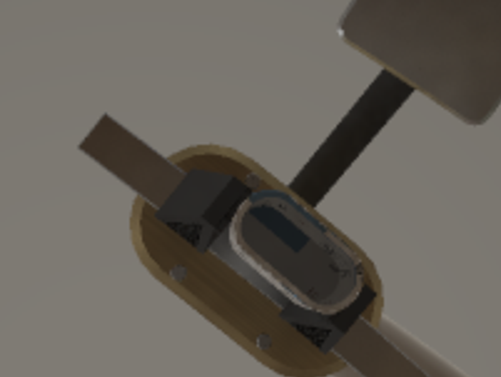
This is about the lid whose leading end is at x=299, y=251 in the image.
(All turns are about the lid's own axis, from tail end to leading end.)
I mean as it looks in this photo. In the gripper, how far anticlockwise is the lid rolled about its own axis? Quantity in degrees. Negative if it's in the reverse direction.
-2
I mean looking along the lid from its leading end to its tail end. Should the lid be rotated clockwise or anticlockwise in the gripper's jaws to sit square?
anticlockwise
